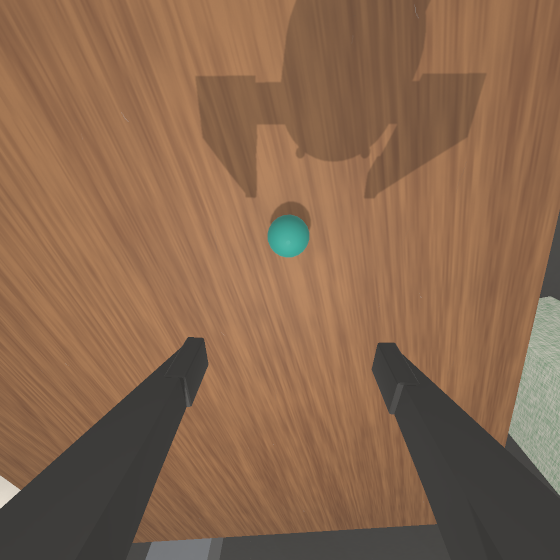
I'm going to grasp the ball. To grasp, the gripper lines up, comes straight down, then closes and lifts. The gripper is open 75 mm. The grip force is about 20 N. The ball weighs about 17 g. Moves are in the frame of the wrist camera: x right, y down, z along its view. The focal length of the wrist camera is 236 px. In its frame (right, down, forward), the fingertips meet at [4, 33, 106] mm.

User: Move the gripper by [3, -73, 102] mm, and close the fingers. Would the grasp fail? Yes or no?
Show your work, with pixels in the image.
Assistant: Open fingertips: [245, 233] and [331, 234]
Their height above the table: 22 mm
Way in: clear.
The fingers overlap it by 16 mm from their tips.
Width at the pads: 36 mm
Once gripped, the pads press on it about 10° from head-on.
Weight: about 17 g
Center of mass: [288, 236], 3 mm horizontally from the middle of where it's gripped
The pads can hold that.
Answer: No
